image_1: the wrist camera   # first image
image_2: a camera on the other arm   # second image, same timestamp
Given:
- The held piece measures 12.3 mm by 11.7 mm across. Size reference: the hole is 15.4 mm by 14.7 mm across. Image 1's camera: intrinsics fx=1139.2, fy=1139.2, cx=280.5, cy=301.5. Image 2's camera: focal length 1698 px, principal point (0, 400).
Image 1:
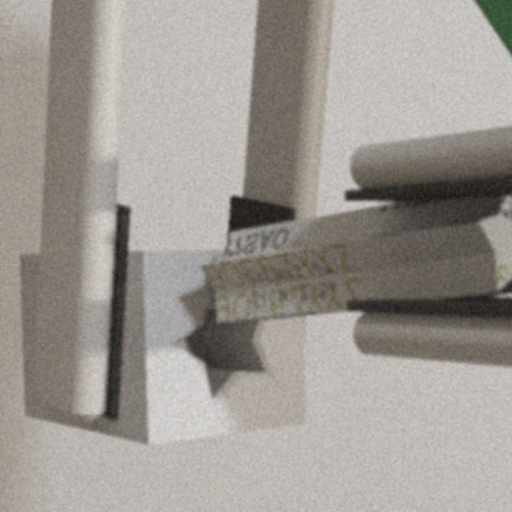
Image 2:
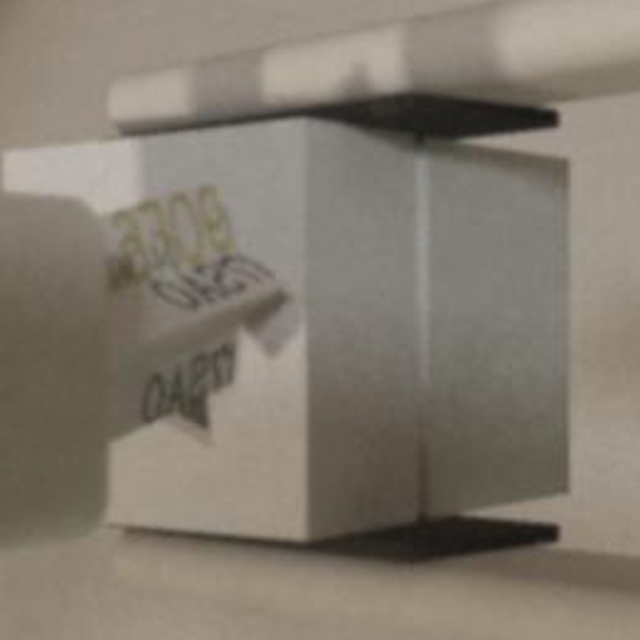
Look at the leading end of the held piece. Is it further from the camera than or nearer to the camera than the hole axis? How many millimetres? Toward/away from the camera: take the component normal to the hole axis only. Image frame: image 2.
nearer, 8.2 mm
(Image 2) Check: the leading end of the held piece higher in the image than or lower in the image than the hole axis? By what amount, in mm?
higher, 3.0 mm
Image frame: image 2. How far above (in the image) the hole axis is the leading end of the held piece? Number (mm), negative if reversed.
3.0
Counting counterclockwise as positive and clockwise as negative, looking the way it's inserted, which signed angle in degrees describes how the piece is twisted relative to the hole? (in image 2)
-19°
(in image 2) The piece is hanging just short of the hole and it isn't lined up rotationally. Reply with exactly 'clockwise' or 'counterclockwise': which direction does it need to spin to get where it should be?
counterclockwise
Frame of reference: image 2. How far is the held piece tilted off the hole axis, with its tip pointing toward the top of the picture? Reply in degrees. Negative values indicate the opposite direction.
11
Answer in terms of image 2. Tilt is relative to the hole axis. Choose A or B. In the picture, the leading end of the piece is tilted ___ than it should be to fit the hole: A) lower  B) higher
B
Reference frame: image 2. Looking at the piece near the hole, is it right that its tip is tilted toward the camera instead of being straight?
No
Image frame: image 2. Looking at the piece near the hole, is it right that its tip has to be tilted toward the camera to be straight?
Yes
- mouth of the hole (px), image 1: (228, 341)
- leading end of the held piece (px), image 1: (234, 281)
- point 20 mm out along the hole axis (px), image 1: (322, 349)
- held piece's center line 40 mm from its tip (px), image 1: (503, 243)
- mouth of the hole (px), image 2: (144, 332)
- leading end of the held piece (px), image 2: (194, 285)
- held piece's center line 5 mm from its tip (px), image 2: (151, 301)
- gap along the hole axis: 5.7 mm
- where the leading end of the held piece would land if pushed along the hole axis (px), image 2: (247, 286)
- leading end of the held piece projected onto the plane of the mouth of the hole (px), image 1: (209, 281)
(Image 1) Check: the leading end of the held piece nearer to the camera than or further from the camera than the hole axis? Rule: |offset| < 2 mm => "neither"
nearer
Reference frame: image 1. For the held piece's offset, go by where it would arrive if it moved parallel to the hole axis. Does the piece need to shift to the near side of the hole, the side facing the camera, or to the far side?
far
